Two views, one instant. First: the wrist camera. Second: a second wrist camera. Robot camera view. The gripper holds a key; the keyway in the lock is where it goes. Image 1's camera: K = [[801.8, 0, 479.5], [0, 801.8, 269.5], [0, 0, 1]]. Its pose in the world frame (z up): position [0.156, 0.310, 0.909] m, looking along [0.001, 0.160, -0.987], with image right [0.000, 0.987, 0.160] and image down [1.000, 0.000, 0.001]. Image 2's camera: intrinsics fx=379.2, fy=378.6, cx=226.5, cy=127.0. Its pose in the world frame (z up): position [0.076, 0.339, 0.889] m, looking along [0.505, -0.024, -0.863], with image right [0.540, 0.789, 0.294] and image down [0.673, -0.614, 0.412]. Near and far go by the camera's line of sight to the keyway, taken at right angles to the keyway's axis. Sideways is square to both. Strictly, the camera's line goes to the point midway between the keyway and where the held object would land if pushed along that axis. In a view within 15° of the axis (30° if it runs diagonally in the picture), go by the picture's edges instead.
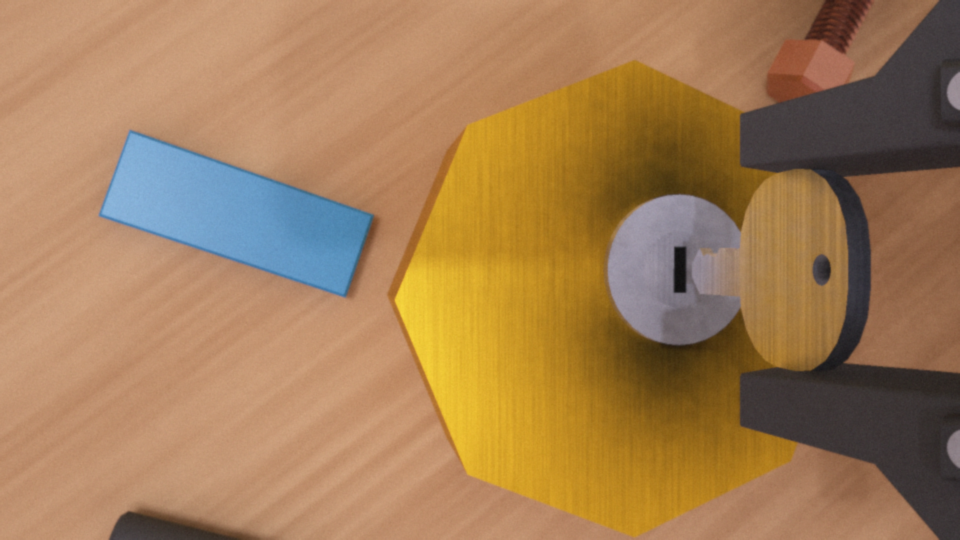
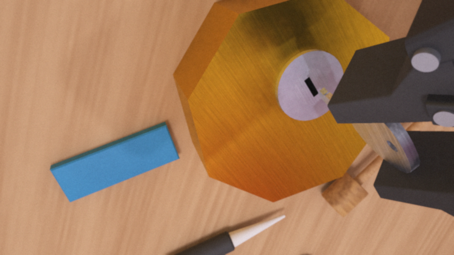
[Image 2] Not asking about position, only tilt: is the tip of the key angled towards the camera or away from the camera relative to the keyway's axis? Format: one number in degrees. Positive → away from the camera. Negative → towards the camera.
0.0

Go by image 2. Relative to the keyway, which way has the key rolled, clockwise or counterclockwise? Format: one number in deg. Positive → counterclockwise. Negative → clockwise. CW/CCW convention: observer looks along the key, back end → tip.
0.0

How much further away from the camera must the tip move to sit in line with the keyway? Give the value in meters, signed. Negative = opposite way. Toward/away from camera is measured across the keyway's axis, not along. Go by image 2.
0.0000

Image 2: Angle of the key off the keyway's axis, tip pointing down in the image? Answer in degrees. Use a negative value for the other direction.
0.1

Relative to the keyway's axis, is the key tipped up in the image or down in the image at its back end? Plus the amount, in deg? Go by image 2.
Up, 0.1°
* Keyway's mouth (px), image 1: (679, 269)
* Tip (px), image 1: (697, 270)
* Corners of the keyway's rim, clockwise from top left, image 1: (673, 246), (686, 246), (686, 292), (673, 293)
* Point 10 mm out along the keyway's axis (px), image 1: (703, 269)
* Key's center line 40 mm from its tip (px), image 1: (833, 270)
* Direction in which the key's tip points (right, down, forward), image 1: [-0.16, 0.00, 0.99]
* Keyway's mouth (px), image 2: (311, 87)
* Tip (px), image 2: (321, 93)
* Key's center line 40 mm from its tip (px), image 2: (397, 143)
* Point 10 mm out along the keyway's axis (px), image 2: (325, 96)
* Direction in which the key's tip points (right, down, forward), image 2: [-0.29, -0.41, 0.86]
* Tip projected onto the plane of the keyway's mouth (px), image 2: (311, 87)
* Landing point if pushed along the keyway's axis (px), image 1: (680, 269)
